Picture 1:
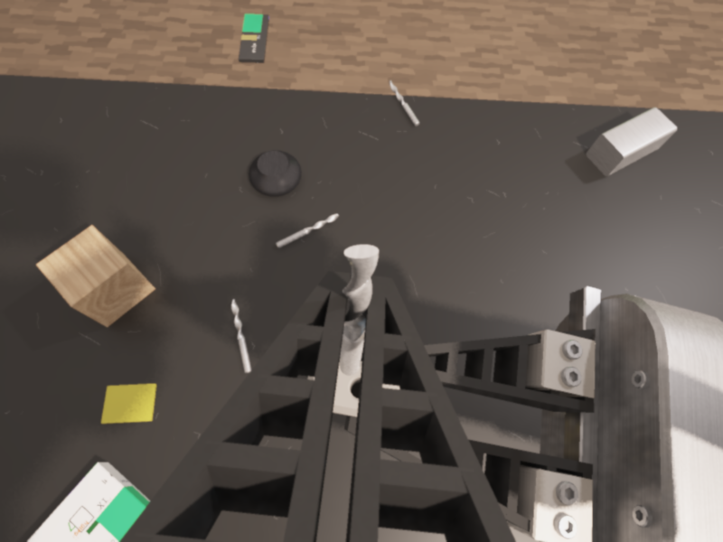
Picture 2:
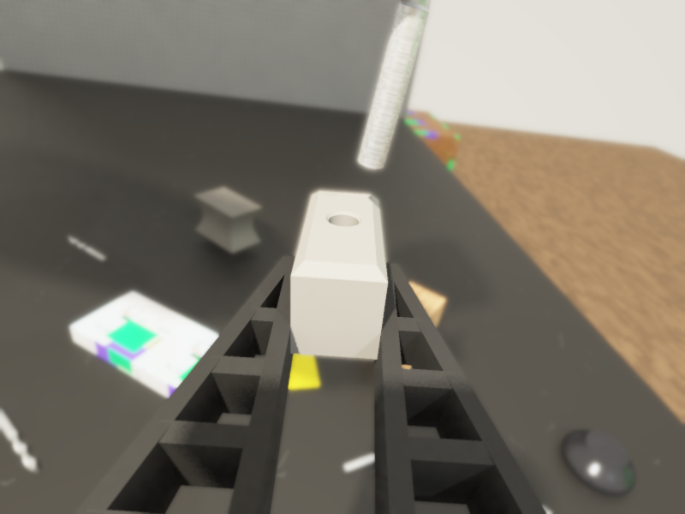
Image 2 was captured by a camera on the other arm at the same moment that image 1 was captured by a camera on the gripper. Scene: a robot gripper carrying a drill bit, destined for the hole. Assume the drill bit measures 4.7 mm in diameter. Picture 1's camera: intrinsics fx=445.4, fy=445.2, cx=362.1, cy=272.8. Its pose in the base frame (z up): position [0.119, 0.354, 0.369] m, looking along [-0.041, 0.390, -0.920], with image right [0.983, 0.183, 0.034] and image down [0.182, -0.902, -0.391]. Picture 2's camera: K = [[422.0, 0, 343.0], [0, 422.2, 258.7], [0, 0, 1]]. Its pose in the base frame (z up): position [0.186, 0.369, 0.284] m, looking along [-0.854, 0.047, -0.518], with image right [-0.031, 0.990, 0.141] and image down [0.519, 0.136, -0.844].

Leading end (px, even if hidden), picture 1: (349, 366)
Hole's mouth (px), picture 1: (360, 388)
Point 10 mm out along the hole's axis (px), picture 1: (360, 384)
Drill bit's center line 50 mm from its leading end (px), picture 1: (359, 267)
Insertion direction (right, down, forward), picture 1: [-0.01, 0.32, 0.95]
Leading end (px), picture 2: (369, 165)
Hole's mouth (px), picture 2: (343, 218)
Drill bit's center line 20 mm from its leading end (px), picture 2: (405, 38)
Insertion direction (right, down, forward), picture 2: [-0.06, 0.86, 0.51]
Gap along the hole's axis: 9 mm
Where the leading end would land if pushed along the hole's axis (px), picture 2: (365, 212)
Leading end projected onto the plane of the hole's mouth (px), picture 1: (350, 370)
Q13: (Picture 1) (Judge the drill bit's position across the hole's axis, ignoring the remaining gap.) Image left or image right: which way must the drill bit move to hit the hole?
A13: Image right
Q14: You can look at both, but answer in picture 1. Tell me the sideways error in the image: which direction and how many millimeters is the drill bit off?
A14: Left, 3 mm
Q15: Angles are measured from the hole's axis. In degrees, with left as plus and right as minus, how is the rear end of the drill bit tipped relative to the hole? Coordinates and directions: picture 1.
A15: -2.8°
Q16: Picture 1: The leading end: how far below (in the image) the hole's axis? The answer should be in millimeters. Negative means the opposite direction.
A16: -4
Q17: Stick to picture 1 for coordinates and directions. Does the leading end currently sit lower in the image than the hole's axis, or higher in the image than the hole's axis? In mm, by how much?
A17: Higher, 4 mm
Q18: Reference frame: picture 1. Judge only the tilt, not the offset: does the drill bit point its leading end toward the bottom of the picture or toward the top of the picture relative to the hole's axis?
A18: Down
